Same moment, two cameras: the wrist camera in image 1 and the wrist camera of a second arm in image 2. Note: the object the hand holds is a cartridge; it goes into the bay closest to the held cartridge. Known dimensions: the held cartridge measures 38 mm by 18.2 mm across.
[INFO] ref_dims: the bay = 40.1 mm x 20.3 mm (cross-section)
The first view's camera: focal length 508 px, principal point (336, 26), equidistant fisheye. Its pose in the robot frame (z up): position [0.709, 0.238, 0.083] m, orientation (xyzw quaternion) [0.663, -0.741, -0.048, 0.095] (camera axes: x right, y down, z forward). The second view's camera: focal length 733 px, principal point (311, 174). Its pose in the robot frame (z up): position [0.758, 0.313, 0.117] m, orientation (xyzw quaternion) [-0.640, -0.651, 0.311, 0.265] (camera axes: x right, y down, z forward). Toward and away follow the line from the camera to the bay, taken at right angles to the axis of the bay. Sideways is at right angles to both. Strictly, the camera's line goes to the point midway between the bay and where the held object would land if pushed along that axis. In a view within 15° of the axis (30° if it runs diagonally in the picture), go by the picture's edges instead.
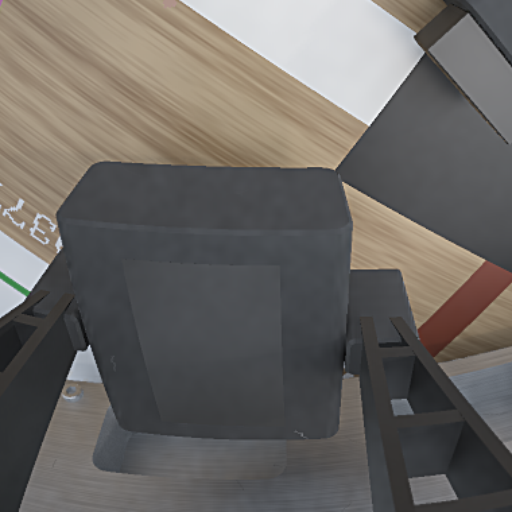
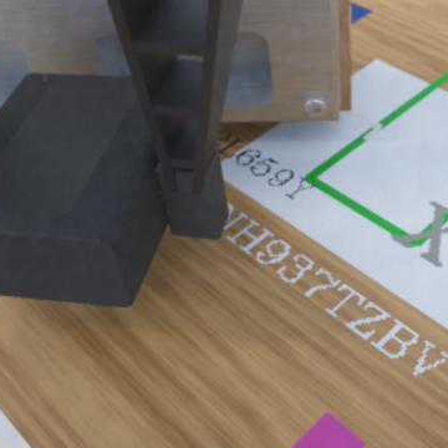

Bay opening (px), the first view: (188, 438)
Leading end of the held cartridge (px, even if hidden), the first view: (228, 401)
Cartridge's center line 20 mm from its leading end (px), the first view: (217, 327)
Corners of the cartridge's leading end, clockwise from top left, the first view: (136, 361), (327, 367), (337, 437), (118, 428)
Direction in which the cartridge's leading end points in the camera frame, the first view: [-0.04, 0.98, 0.18]
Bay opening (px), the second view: (185, 72)
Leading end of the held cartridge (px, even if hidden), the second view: (116, 108)
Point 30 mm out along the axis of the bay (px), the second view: (160, 156)
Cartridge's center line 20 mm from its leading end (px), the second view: (78, 171)
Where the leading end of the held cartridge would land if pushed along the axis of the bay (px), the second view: (132, 68)
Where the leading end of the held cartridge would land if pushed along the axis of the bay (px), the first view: (246, 444)

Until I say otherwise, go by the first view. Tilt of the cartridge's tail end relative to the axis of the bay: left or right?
Right

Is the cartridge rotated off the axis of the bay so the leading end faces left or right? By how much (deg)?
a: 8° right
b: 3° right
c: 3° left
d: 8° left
d

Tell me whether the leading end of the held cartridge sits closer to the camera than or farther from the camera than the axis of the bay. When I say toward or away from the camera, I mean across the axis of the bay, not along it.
Closer

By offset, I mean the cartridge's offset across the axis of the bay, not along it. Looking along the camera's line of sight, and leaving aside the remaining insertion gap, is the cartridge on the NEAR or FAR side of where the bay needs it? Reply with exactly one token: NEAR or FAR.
NEAR

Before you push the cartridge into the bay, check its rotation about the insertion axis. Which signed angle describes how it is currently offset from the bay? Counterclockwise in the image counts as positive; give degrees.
+2°

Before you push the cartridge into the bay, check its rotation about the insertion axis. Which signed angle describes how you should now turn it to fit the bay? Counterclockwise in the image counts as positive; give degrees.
-2°

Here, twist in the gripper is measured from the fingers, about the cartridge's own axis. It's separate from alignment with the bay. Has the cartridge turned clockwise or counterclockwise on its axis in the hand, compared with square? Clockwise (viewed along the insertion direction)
Counterclockwise

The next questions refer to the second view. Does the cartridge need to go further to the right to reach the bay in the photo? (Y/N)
Y

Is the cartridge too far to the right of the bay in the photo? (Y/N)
N
